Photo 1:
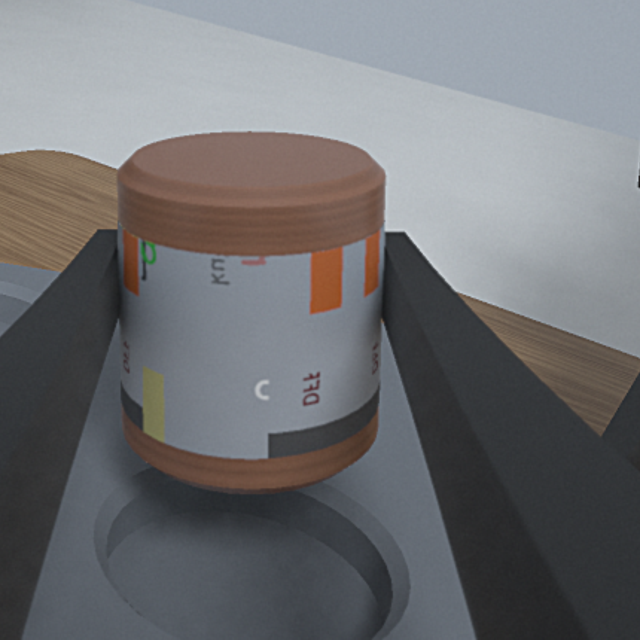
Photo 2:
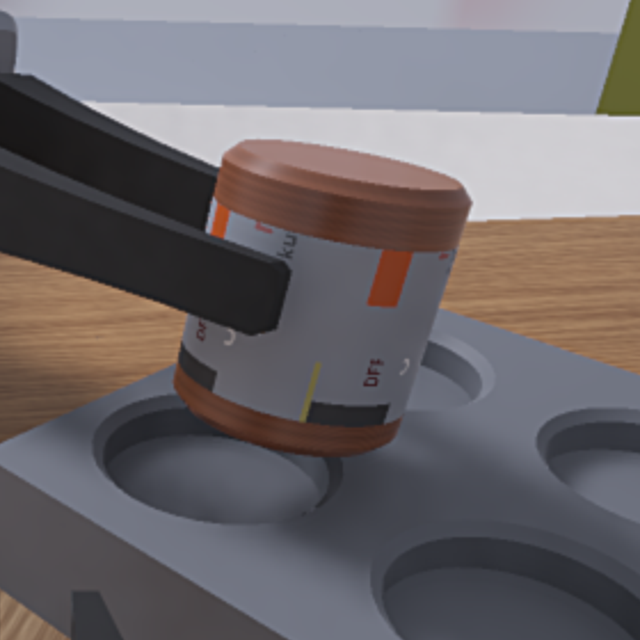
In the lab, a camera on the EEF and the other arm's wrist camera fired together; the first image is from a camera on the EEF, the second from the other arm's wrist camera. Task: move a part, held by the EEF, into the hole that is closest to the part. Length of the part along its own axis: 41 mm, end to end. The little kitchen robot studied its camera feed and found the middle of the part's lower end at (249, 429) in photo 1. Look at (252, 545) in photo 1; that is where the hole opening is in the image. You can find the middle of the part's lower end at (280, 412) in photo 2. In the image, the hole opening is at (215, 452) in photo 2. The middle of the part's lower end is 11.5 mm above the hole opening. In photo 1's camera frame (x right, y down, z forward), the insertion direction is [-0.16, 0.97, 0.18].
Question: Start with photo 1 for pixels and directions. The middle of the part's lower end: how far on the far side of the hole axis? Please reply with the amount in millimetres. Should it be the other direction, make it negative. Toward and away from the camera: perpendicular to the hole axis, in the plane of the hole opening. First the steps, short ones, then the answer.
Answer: Photo 1: bottom at (249, 429), hole at (252, 545)
Photo 2: bottom at (280, 412), hole at (215, 452)
Let g be the gap along the axis, d the offset away from photo 1's camera, and s the offset to the right in photo 1
s ≈ -3.3 mm
In photo 1 it looks 14.9 mm out along the axis: 0.83 g + 0.56 d + 0.01 s = 14.9
In photo 2 it looks 8.0 mm out along the axis: 0.86 g - 0.33 d - 0.39 s = 8.0
Solving: g = 11.5 mm, d = 9.6 mm
Answer: 9.6
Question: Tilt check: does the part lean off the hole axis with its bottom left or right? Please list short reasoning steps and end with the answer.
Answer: Bottom at (249, 429)
30 mm back along its center line: (250, 232)
If it were straight, that would be at (285, 235)
The difference has a component of 34.5 px left
At about 7.14 px/mm, that's 34.5 / 7.14 = 4.8 mm
Its upper end leans asin(4.8 / 30) = 9° that way, so its bottom points right
Answer: Right
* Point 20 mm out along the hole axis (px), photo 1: (277, 412)
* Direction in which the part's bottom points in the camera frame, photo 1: [0.00, 0.98, 0.18]
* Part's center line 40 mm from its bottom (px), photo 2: (346, 169)
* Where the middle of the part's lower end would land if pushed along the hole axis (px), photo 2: (270, 470)
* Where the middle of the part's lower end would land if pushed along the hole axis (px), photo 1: (236, 500)
